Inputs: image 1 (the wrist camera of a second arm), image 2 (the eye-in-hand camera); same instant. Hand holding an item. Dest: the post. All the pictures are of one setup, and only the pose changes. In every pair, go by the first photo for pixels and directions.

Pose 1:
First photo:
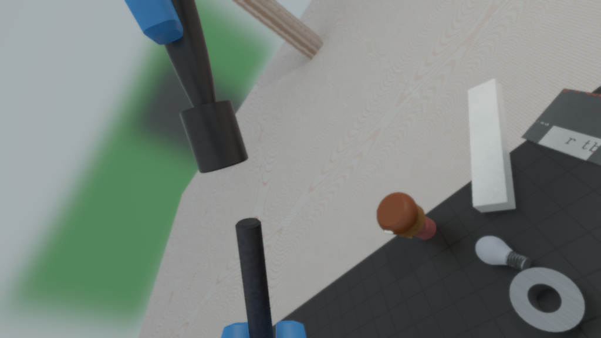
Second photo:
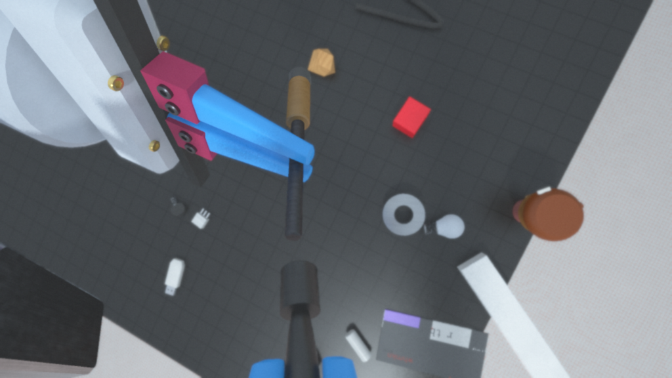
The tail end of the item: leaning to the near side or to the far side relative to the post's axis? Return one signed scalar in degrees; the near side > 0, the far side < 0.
-4
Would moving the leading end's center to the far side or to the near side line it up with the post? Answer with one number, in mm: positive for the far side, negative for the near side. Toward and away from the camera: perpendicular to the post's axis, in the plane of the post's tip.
-2.5

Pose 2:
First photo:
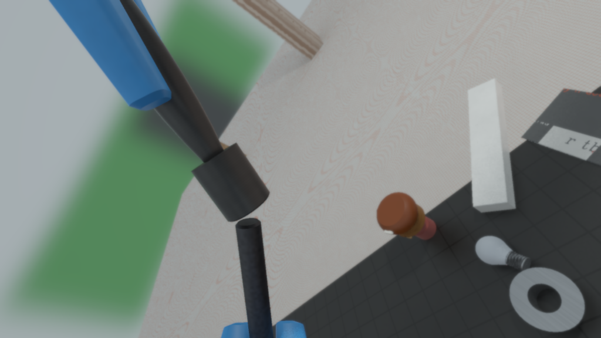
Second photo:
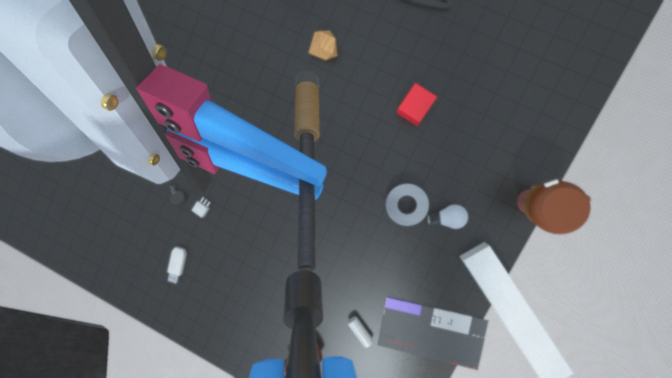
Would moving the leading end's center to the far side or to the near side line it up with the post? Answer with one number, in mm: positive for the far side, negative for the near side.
+0.9

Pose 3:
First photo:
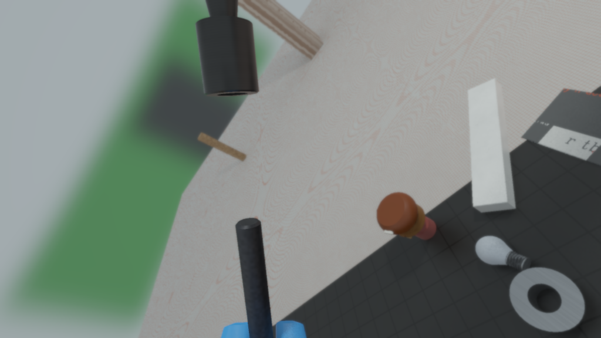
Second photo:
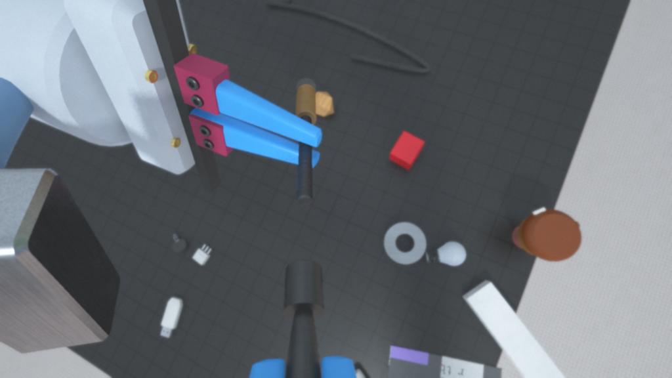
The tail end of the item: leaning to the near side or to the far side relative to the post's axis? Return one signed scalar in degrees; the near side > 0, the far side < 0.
0
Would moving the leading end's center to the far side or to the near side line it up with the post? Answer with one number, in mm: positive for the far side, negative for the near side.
-0.1
